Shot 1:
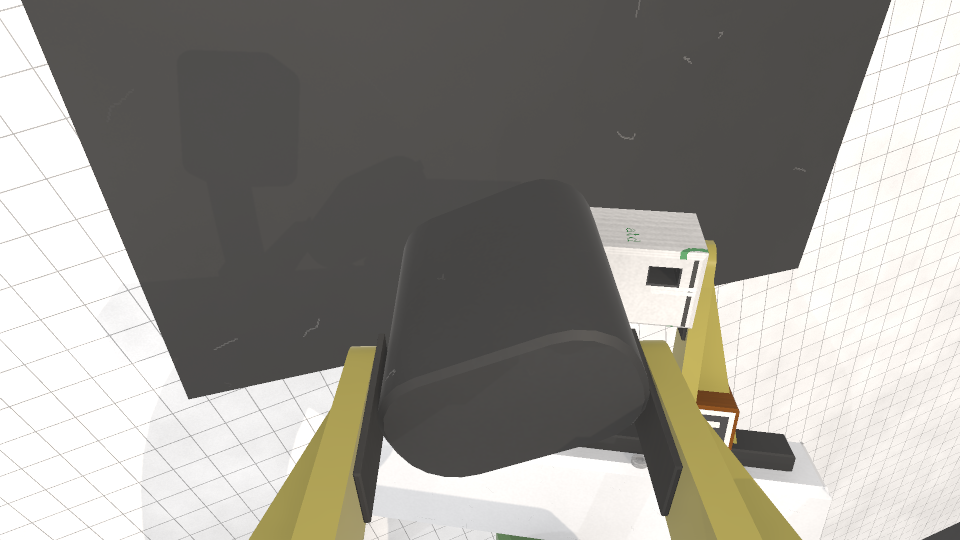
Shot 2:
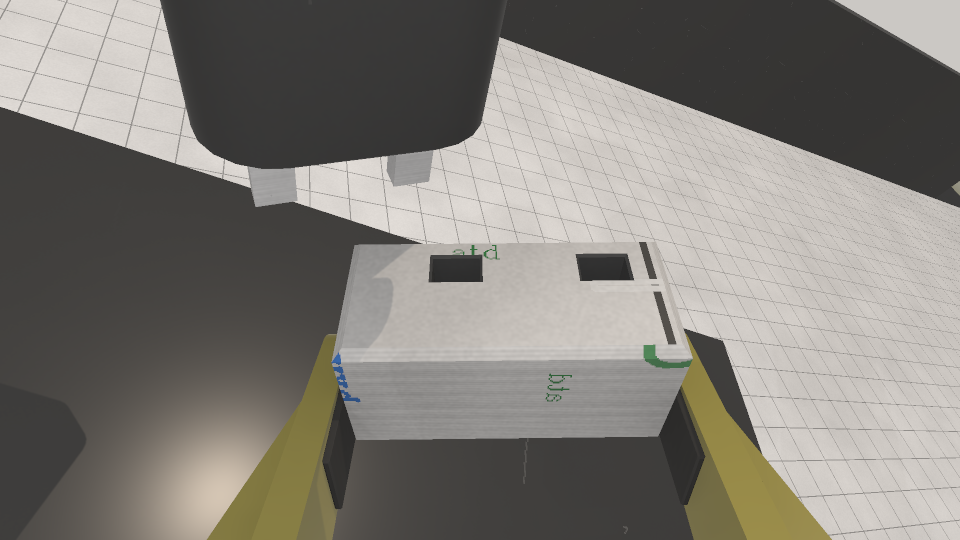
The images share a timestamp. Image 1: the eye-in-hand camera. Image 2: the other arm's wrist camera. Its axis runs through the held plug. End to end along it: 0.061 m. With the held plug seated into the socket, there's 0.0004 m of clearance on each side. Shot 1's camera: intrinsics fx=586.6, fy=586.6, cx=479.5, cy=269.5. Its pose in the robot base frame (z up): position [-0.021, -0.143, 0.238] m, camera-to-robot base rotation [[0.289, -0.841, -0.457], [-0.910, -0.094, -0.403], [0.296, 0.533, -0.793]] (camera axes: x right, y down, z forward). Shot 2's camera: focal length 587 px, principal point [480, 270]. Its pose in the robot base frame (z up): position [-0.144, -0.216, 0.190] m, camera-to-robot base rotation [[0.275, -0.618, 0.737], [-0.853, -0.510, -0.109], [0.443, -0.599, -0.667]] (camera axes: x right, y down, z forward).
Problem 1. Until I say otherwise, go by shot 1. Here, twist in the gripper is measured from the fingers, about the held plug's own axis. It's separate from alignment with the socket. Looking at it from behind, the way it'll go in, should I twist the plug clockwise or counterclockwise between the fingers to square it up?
clockwise

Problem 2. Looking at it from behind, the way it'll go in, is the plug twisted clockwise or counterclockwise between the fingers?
counterclockwise

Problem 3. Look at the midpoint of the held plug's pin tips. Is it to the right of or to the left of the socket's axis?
left

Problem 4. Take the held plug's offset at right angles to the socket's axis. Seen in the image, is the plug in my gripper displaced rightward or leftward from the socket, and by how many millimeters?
Leftward, 30.1 mm

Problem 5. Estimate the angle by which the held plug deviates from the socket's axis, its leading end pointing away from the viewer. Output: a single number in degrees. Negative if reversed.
-3

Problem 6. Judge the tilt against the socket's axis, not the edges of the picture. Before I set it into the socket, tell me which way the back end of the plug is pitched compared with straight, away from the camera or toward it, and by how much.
Away from the camera by 3°

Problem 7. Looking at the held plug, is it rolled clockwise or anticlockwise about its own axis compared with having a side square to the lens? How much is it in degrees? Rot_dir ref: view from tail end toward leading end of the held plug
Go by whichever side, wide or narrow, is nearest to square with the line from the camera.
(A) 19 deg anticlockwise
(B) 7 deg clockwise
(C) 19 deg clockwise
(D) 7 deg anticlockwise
A

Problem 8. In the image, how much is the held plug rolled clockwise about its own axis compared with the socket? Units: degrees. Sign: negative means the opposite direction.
-22

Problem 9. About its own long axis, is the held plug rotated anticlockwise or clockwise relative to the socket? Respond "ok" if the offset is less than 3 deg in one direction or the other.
anticlockwise

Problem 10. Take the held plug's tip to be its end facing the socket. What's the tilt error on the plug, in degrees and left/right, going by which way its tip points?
10° left

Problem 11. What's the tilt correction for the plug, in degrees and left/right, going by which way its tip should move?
10° right

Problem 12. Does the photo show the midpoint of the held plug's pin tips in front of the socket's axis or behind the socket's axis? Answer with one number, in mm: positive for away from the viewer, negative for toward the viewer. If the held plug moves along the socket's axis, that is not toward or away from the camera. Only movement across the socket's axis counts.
-15.8
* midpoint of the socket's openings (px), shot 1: [617, 273]
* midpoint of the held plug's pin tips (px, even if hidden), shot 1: [496, 208]
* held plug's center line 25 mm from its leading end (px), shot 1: [501, 271]
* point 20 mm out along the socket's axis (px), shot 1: [620, 322]
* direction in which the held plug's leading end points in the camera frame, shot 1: [-0.02, -0.58, 0.81]
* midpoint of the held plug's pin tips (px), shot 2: [343, 187]
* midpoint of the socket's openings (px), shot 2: [530, 267]
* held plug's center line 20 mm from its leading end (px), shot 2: [343, 81]
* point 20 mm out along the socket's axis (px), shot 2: [539, 155]
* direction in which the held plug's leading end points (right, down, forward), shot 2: [-0.17, 0.63, 0.75]
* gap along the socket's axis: 2.2 mm
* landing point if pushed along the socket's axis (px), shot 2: [346, 198]
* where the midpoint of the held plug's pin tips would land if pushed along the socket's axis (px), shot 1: [497, 204]

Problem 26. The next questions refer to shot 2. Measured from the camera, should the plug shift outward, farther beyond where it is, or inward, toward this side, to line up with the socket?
Inward

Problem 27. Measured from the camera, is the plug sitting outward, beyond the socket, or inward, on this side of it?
Outward

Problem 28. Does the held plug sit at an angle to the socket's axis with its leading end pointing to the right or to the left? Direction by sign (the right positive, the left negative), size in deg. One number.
-10
